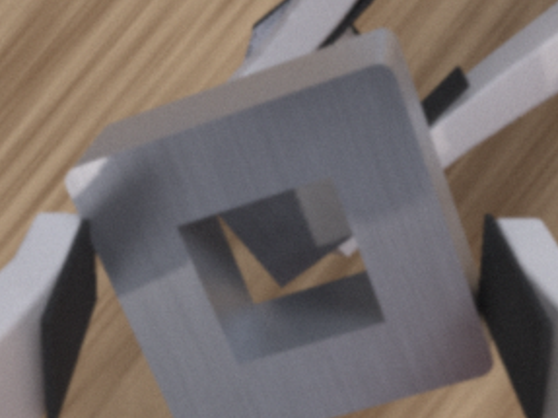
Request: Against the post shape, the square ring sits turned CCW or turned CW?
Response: CW

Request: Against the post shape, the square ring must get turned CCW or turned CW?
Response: CCW

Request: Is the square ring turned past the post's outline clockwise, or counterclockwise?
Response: clockwise

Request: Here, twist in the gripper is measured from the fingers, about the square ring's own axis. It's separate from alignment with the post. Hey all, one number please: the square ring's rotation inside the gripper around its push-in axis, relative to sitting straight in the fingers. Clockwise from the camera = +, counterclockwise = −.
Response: -22°

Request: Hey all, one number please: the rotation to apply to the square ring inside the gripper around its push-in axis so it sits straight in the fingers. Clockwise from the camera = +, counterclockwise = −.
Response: 22°

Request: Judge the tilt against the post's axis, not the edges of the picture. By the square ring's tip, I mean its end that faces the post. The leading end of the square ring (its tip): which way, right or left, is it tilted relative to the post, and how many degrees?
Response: Right, 3°

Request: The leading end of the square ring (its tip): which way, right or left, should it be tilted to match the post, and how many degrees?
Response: Left, 3°

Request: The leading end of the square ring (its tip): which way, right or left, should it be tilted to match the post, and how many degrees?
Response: Left, 3°

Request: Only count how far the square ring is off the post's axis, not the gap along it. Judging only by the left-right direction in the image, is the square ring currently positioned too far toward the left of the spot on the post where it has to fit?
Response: No

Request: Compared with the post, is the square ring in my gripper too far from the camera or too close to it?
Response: It's too close to the camera.

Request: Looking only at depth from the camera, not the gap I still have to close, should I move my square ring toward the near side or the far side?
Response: Toward the far side.

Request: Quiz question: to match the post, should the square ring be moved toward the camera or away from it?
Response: Away from it

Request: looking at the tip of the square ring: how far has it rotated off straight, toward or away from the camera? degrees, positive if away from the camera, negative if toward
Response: -2°

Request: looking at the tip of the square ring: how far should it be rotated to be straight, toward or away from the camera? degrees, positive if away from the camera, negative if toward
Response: +2°
